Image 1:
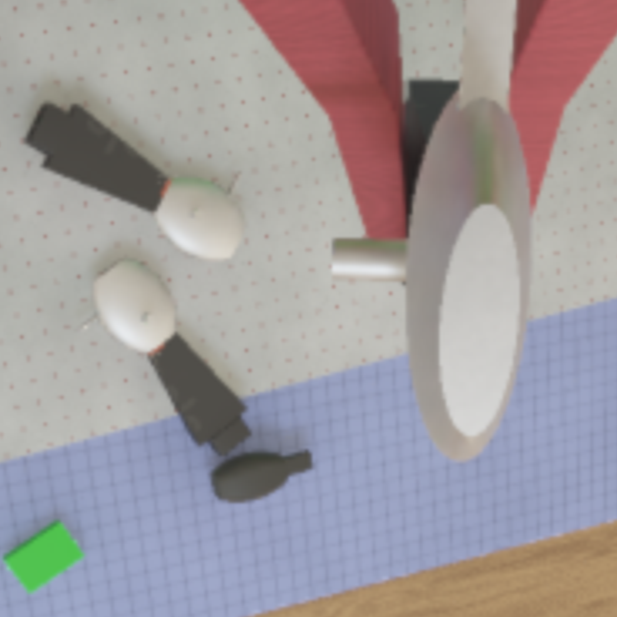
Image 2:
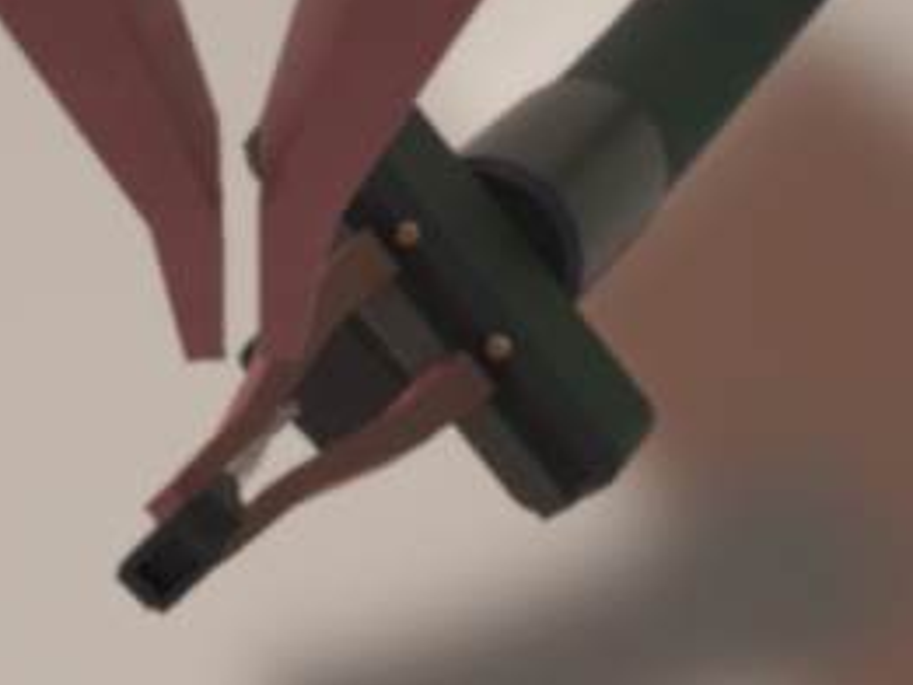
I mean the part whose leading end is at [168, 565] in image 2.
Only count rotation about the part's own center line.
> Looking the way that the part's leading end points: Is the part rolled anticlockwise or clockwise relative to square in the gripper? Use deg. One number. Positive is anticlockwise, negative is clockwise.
-4.4

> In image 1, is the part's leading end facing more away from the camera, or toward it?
Away
